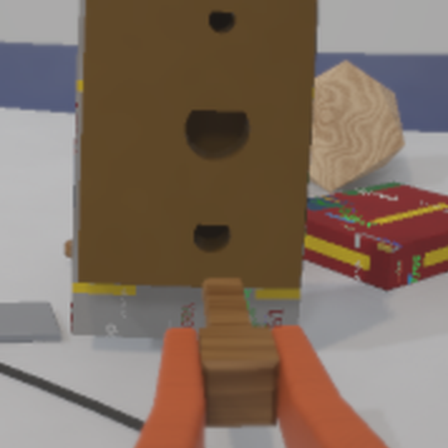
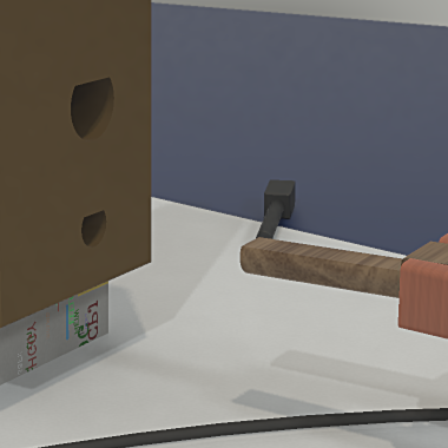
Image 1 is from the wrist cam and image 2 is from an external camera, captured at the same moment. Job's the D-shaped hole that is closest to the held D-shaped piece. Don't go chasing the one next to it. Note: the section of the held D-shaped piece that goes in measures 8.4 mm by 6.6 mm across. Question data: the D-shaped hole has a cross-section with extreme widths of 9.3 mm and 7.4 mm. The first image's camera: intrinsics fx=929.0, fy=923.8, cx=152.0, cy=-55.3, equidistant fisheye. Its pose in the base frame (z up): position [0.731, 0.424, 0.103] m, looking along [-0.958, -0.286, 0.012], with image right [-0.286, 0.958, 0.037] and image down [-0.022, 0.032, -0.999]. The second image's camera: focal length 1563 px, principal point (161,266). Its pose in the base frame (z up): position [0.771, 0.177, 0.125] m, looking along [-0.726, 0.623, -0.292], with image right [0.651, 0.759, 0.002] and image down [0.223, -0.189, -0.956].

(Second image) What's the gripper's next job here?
Roll the held D-shaped piece 2 degrees clockwise, as seen from its back end. Then push it straight in.
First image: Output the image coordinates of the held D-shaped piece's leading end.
(222,289)
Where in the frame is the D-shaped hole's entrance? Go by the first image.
(212,235)
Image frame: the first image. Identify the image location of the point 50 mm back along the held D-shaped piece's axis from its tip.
(239,391)
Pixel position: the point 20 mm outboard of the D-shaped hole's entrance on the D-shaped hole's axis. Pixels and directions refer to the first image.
(217,261)
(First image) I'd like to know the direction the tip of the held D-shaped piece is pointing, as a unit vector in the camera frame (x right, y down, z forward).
[0.02, 0.04, 1.00]
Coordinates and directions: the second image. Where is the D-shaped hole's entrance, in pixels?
(94,226)
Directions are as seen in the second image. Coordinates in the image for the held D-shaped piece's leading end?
(250,252)
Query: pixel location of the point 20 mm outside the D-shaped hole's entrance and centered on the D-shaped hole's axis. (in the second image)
(172,240)
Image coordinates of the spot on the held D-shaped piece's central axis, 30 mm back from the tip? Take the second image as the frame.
(384,273)
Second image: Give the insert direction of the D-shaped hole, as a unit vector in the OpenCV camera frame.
[-0.84, -0.16, 0.52]
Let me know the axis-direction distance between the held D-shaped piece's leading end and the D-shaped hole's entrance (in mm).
38.9 mm
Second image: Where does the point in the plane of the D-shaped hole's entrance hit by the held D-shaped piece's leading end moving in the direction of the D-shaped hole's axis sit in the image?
(94,224)
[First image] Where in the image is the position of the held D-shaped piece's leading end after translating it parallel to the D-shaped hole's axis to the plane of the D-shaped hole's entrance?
(212,234)
